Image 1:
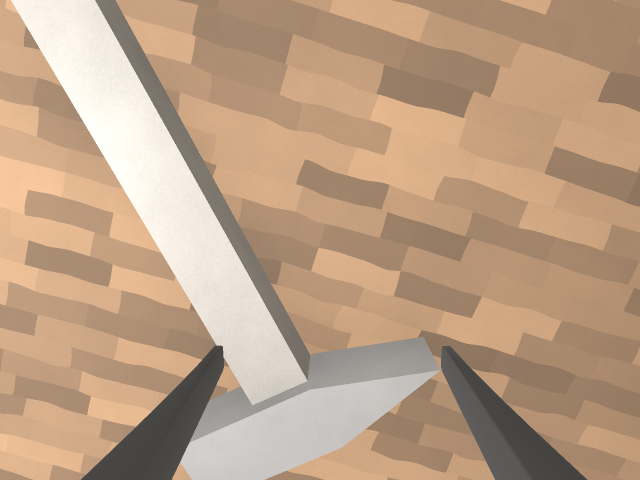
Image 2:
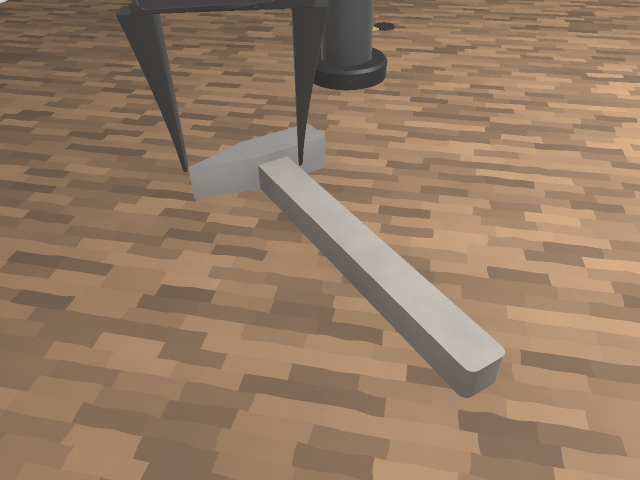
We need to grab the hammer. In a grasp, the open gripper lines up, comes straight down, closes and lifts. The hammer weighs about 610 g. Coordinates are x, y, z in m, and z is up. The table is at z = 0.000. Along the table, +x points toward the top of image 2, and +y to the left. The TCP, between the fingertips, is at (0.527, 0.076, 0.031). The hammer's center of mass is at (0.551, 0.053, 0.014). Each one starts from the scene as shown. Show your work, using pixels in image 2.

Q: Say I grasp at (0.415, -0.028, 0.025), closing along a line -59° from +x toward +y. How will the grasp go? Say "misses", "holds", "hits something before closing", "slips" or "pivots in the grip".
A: Open fingertips: (345, 302) and (458, 251)
Their height above the table: 0.025 m
Way in: clear.
Between the pads: nothing. They close 0.004 m short of it.
Answer: misses

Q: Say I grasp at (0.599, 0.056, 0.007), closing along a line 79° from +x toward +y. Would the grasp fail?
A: Open fingertips: (234, 141) and (324, 149)
Their height above the table: 0.007 m
Way in: clear.
The fingers overlap it by 0.021 m from their tips.
They only catch its edge, so the first finger pushes it aside.
Answer: Yes
